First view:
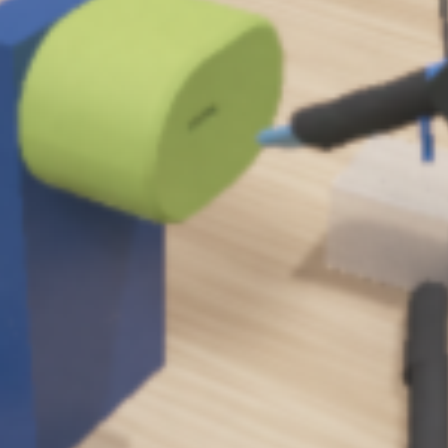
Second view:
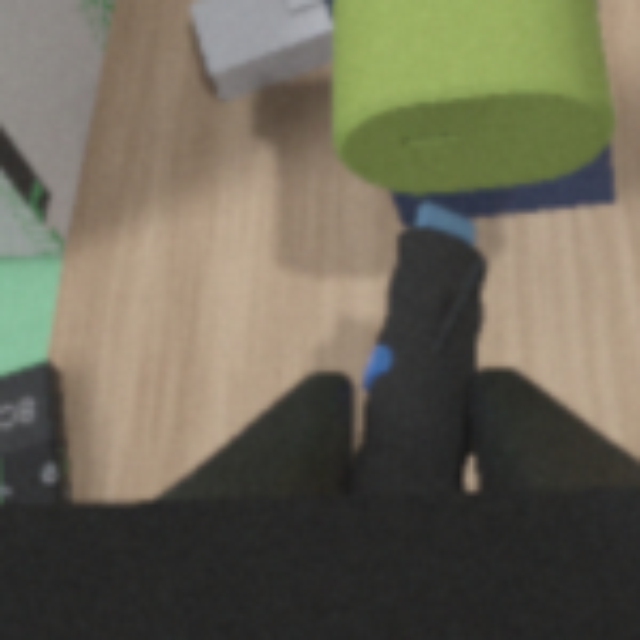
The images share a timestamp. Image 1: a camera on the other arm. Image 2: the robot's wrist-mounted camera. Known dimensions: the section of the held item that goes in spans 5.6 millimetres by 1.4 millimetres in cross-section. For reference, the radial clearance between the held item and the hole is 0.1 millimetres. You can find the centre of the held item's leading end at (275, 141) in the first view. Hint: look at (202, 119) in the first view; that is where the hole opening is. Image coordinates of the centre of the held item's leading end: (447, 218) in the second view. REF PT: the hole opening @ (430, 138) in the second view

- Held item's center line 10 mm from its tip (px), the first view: (350, 118)
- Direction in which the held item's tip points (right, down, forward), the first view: [-0.68, 0.10, 0.73]
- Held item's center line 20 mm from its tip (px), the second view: (428, 354)
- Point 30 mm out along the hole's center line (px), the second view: (449, 464)
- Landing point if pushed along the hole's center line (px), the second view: (442, 140)
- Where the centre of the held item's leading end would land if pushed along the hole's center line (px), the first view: (208, 120)
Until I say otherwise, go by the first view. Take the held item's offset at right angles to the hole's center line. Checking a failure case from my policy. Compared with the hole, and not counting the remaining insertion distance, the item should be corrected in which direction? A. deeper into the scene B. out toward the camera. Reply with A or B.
B
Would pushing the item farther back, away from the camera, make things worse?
Yes
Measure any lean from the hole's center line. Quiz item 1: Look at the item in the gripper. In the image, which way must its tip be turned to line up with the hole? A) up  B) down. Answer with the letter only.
A
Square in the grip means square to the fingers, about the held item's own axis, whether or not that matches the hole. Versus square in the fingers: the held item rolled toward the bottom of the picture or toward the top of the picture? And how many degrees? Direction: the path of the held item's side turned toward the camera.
Up, 24°
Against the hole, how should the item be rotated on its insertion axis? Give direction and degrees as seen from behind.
Anticlockwise 31°
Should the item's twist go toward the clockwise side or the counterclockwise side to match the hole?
counterclockwise
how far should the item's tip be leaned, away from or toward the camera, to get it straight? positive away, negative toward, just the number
-22°
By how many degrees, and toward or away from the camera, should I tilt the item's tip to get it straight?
22 degrees, toward the camera.
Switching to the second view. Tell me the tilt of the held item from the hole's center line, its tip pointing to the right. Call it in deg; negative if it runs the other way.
7
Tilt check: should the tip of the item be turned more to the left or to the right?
left
